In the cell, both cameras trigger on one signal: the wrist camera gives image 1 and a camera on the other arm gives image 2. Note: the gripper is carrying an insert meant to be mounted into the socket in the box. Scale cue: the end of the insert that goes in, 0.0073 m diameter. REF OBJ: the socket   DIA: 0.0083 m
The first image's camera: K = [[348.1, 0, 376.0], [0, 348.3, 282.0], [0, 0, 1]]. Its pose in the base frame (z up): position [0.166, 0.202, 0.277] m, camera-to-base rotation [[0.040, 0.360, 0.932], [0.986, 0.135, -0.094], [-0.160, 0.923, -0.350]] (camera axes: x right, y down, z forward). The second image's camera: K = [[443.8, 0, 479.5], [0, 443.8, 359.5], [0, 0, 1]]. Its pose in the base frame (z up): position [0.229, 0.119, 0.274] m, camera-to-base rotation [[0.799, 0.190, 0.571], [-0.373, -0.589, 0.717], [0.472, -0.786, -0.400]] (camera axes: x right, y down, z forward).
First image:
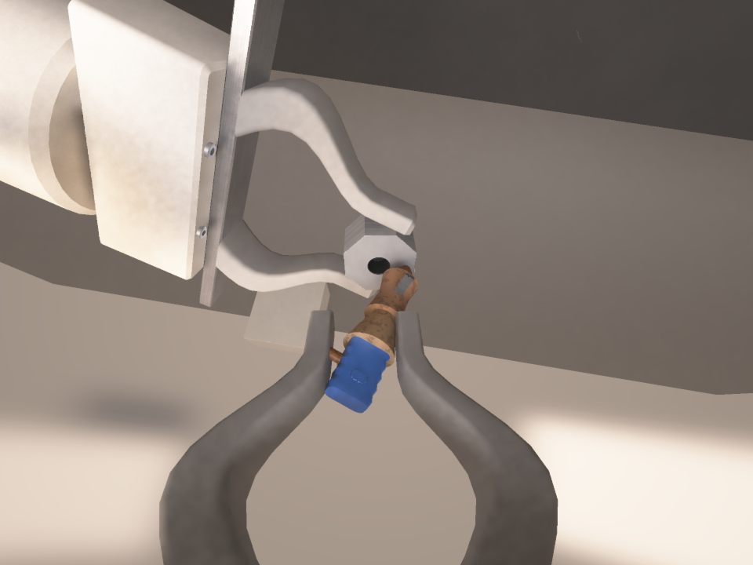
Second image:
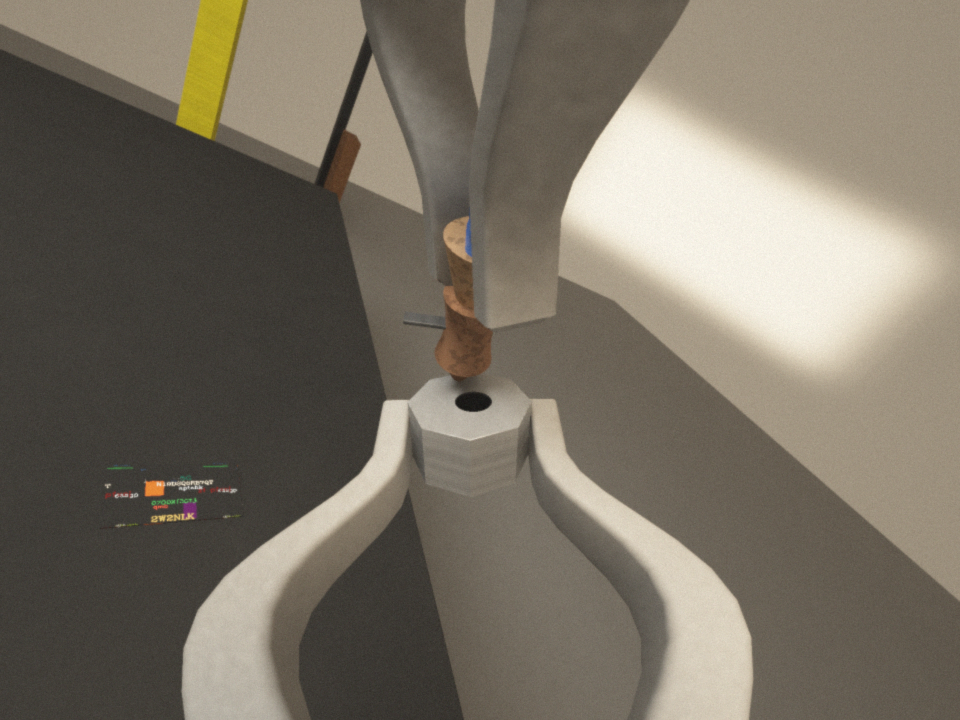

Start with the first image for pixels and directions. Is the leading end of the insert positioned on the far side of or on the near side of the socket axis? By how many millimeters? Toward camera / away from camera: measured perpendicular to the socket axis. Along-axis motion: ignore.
2 mm to the far side

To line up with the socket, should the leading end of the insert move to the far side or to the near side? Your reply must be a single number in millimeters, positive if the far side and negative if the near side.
-2

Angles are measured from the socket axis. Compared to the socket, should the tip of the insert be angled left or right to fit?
Left.

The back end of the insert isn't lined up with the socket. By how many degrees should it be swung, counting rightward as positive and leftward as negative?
+22°

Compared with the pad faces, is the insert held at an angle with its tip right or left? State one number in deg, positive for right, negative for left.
21

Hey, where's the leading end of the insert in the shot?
(406, 268)

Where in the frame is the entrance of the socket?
(378, 266)

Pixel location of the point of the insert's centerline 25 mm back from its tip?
(384, 315)

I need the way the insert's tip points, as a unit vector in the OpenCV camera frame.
[0.35, -0.66, 0.67]

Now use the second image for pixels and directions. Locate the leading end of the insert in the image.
(458, 375)

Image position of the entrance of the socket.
(473, 401)

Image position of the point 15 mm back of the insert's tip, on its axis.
(467, 334)

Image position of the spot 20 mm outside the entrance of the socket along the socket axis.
(473, 323)

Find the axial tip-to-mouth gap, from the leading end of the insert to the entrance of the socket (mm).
1

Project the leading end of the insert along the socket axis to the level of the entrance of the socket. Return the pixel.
(458, 380)

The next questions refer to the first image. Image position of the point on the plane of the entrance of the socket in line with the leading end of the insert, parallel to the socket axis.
(405, 266)
